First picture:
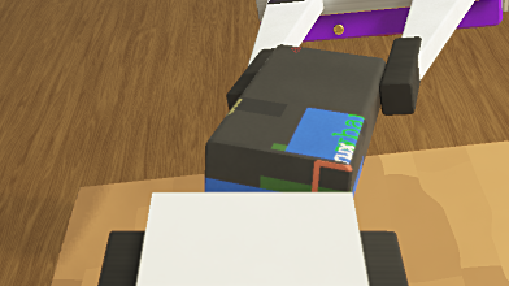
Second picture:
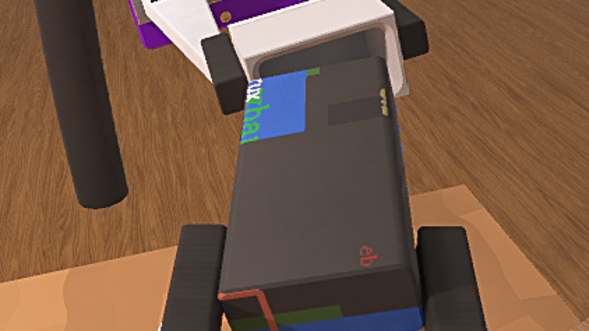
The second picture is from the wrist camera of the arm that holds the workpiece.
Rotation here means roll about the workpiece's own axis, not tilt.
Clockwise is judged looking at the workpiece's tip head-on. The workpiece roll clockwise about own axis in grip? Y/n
Yes
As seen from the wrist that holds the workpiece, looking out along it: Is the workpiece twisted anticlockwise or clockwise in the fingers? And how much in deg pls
Anticlockwise, 13°
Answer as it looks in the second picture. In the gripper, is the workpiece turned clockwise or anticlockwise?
Anticlockwise
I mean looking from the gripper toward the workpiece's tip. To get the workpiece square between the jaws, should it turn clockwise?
Yes
